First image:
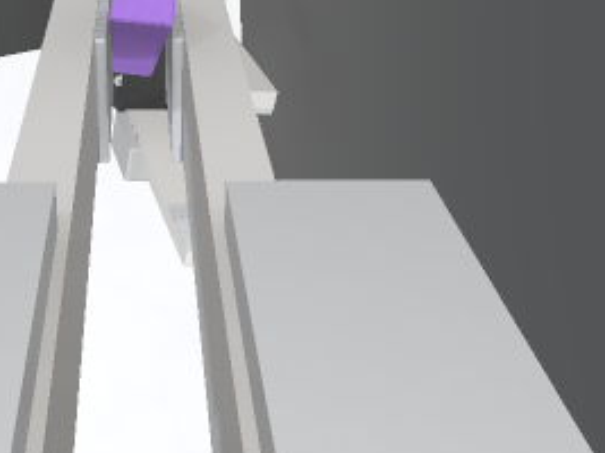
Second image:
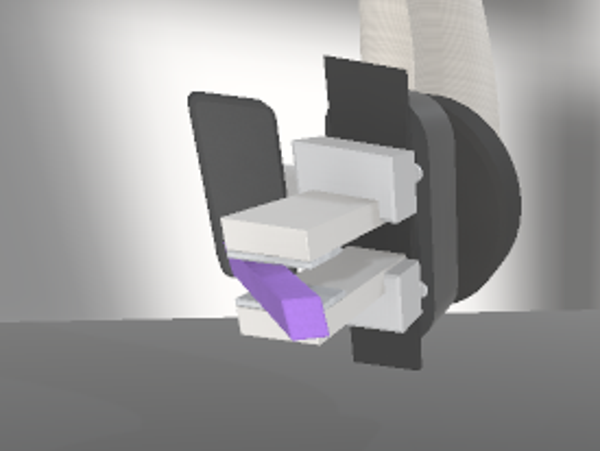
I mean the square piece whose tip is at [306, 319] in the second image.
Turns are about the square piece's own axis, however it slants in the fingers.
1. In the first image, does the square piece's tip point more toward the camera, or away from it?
away

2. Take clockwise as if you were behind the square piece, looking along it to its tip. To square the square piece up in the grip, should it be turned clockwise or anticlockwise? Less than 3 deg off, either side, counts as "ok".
anticlockwise

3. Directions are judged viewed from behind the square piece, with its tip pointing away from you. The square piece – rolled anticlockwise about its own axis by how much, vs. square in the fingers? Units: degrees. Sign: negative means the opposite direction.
-6.7

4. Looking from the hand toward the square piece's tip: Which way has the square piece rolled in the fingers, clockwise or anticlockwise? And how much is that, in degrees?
clockwise, 6.7 deg
